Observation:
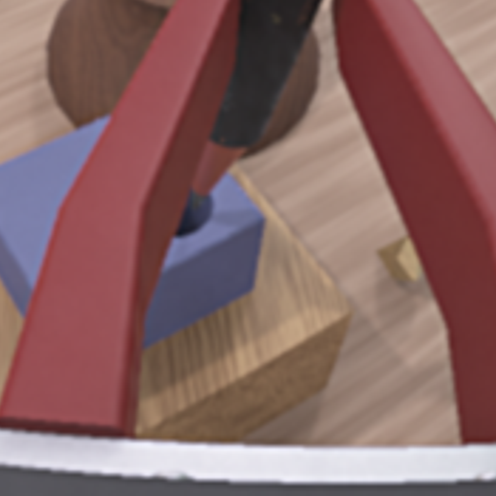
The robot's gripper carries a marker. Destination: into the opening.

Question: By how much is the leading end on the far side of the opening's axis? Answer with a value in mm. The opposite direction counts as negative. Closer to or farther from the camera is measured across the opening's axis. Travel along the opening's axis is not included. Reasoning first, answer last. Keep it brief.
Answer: Leading end at (194, 207), opening at (172, 203)
Gap along the axis ≈ 4.1 mm
Pushed straight in, it lands at (193, 216)
Its miss has a component of 11.4 px closer to the camera
Scale that way ≈ 3.24 px/mm
Offset = 11.4 / 3.24 = 3.5 mm
=> -3.5

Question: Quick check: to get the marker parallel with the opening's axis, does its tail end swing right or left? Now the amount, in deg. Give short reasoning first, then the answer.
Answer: Leading end at (194, 207)
50 mm back along its center line: (245, 80)
If it were straight, that would be at (202, 74)
The difference has a component of 43.3 px right
At about 4.72 px/mm, that's 43.3 / 4.72 = 9.2 mm
Its tail end leans asin(9.2 / 50) = 11° that way, so its leading end points left
=> Left, 11 deg
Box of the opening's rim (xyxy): [131, 170, 213, 238]
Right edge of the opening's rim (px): (213, 205)
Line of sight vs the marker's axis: 35 deg
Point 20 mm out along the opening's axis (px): (173, 156)
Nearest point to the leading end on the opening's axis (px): (172, 194)
